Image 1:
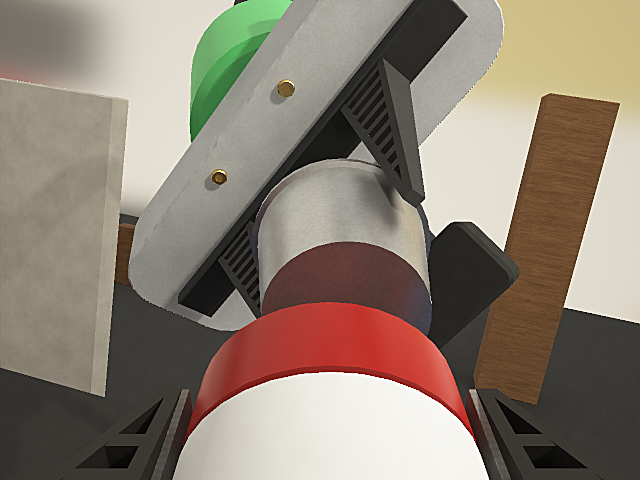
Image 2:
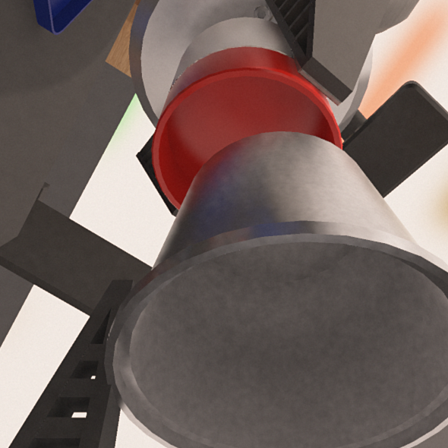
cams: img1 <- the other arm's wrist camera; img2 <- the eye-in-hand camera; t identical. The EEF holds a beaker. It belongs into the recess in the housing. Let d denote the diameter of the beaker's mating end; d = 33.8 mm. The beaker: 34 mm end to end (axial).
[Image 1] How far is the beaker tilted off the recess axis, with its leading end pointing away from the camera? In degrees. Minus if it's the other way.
0

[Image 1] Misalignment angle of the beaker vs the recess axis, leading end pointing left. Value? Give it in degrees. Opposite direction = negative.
0

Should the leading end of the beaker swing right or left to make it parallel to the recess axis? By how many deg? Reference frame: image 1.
0°

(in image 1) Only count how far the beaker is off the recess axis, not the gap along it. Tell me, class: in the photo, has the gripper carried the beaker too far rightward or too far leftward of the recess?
It has carried it too far rightward.

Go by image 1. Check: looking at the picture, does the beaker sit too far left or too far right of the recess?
Too far right

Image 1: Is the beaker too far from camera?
No
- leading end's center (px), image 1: (346, 318)
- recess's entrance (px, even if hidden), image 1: (328, 408)
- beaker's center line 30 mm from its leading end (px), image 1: (341, 251)
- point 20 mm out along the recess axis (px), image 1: (326, 336)
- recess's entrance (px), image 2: (247, 162)
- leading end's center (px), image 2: (277, 215)
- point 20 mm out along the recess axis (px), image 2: (247, 216)
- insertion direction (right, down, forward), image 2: [0.00, -0.56, 0.83]
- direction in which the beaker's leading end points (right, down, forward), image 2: [0.00, -0.56, 0.83]
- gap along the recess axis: 20 mm
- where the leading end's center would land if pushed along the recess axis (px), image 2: (272, 160)
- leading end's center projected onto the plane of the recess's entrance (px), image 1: (352, 390)
